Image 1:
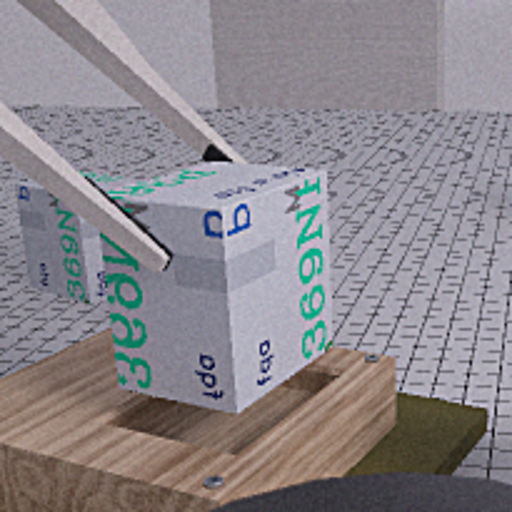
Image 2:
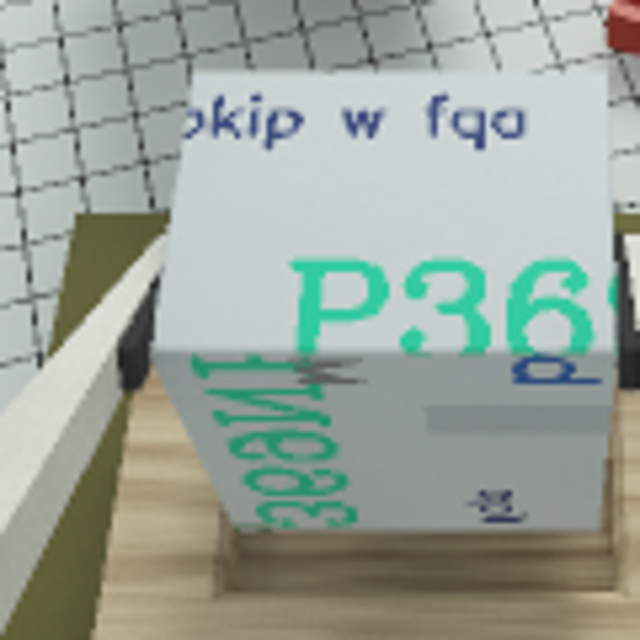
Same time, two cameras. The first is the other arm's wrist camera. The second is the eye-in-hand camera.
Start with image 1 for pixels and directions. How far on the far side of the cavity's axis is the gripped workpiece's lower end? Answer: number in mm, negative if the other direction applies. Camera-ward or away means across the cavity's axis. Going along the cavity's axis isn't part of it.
-1.5
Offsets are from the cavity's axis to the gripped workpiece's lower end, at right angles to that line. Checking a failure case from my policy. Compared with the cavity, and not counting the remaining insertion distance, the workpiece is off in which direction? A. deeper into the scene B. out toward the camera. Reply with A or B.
B
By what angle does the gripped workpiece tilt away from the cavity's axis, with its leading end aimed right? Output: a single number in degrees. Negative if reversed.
0.0
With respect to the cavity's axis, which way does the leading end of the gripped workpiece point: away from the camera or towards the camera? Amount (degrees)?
0.0 deg
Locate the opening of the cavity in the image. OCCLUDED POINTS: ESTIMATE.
(227, 393)
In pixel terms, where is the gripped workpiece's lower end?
(232, 367)
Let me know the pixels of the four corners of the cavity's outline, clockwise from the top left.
(101, 419), (221, 349), (339, 371), (234, 451)
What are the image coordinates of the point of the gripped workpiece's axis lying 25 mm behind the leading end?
(225, 283)
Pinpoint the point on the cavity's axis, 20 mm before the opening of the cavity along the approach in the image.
(222, 329)
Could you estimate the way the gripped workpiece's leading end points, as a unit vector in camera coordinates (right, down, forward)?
[0.01, 0.94, 0.35]
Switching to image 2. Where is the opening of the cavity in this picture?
(425, 444)
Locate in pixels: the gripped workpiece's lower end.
(422, 404)
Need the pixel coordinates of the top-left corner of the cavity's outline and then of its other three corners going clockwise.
(254, 315), (608, 315), (616, 589), (222, 589)
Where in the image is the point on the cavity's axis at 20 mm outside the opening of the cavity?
(416, 385)
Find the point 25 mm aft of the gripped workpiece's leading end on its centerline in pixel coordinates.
(410, 321)
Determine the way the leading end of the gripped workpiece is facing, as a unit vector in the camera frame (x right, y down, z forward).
[0.00, 0.54, 0.84]
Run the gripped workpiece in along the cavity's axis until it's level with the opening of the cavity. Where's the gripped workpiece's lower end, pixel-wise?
(426, 429)
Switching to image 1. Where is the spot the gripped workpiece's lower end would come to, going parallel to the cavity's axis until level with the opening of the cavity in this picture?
(234, 395)
